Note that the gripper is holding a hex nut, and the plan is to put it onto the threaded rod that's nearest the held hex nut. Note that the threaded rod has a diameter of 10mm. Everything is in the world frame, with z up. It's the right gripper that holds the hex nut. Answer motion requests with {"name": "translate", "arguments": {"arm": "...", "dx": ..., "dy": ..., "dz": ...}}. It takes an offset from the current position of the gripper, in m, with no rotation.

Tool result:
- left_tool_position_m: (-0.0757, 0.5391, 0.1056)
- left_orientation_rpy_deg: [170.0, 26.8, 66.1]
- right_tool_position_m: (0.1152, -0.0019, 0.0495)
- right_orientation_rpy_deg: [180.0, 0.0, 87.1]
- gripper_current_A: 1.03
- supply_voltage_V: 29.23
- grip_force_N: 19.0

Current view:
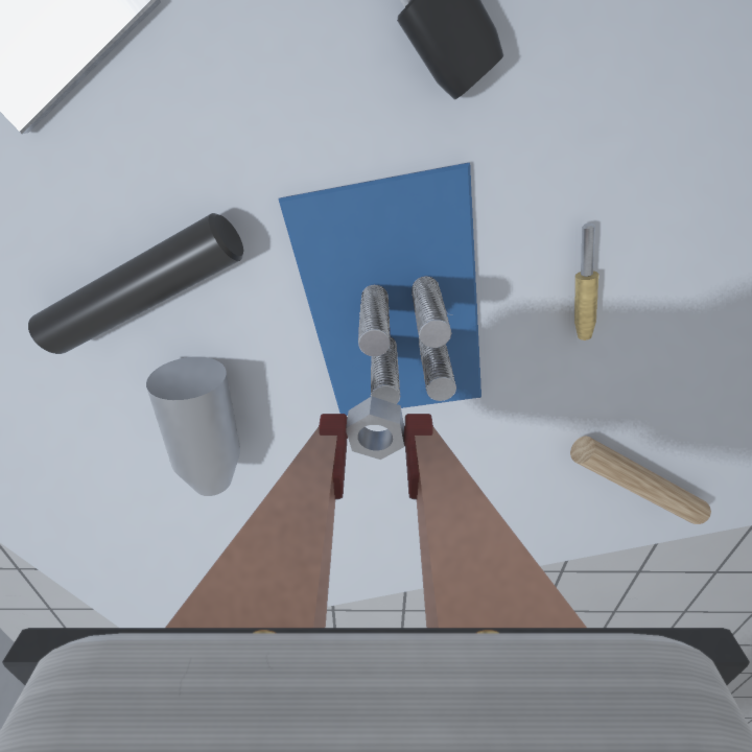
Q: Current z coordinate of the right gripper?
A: 0.0495
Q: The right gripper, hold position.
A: {"name": "translate", "arguments": {"arm": "right", "dx": 0.0000, "dy": 0.0000, "dz": 0.0000}}
